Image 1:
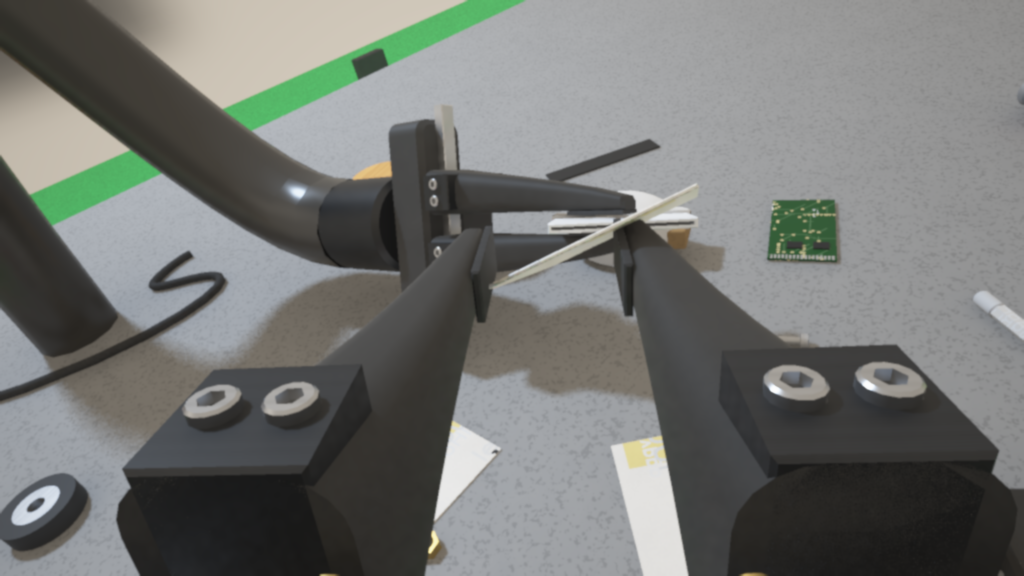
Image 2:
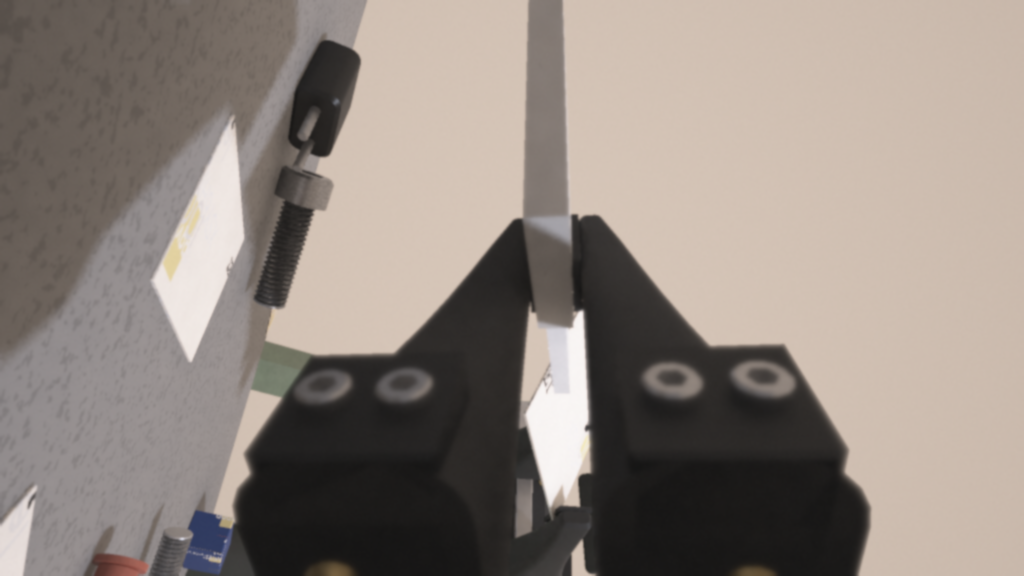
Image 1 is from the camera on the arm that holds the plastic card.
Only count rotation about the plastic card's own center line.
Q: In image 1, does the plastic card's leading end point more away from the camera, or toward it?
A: away
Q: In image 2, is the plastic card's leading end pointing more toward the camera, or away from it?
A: toward
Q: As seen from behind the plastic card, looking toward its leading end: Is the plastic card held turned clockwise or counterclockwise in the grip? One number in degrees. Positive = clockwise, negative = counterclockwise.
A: -23
